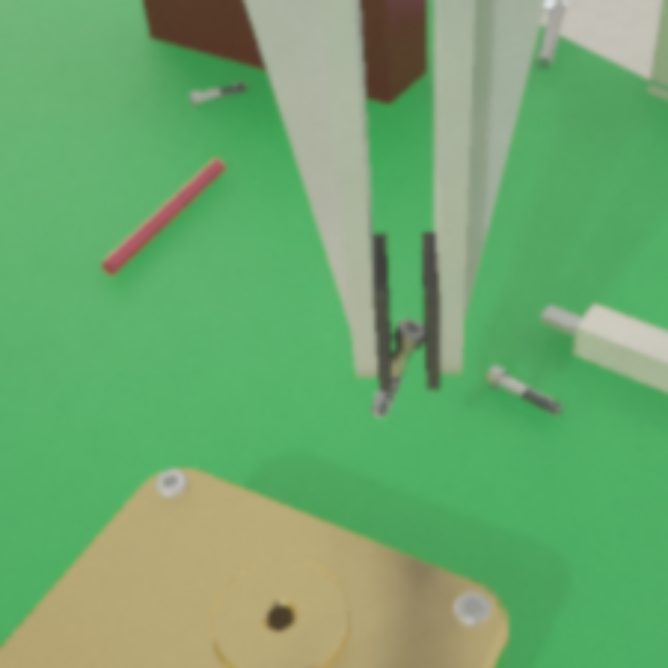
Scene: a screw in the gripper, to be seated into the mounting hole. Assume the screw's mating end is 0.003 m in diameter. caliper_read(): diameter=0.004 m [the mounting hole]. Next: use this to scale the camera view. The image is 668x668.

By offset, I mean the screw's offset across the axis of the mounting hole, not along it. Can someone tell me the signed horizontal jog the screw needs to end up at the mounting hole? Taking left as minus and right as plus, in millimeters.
-17.8 mm
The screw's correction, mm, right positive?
-17.8 mm
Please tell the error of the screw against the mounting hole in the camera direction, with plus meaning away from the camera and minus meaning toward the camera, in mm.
+32.5 mm
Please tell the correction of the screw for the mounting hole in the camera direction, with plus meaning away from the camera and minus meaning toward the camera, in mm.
-32.5 mm
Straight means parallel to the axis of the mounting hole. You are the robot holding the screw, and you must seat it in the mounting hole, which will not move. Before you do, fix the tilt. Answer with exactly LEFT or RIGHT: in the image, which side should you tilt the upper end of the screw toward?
LEFT
